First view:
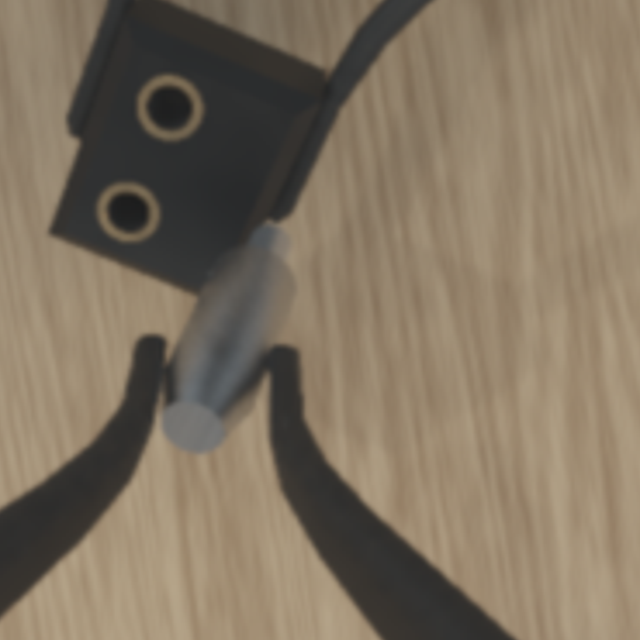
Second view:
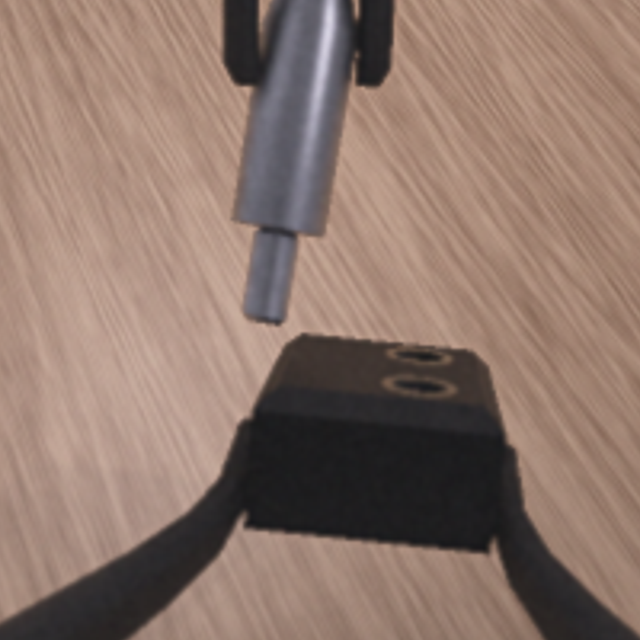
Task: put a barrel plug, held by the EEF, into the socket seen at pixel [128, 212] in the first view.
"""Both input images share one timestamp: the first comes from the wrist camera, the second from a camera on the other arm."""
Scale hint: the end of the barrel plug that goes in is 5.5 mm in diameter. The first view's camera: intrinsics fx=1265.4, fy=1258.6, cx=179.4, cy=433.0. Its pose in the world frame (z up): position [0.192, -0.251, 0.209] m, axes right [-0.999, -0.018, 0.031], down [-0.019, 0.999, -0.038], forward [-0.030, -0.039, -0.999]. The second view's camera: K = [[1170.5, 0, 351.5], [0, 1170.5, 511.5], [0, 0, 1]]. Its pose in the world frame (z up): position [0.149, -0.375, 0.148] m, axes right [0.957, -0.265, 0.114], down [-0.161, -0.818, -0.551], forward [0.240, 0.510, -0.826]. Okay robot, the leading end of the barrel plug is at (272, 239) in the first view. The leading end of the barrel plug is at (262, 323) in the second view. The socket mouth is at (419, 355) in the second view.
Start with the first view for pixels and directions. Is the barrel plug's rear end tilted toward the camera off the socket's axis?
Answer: No

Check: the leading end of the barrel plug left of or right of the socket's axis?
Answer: Right

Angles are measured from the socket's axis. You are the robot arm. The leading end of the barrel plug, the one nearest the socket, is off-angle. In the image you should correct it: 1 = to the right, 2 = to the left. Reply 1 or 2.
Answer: 2

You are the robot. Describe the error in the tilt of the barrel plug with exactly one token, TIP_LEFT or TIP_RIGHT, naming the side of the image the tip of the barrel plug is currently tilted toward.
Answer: TIP_RIGHT
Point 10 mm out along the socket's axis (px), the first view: (114, 242)
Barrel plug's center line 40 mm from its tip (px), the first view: (192, 427)
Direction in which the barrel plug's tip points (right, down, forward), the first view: [0.27, -0.63, 0.73]
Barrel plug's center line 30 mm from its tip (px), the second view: (305, 60)
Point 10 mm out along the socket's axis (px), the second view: (428, 274)
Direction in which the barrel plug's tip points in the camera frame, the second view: [-0.17, 0.97, 0.17]
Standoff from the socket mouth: 3 mm
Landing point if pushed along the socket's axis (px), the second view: (261, 350)
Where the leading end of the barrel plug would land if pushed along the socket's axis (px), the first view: (274, 229)

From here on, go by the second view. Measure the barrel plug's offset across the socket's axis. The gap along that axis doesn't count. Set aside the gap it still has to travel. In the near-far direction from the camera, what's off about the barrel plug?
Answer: It's too near the camera.

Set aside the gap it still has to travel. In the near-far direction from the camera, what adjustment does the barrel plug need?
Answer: Move it farther from the camera.
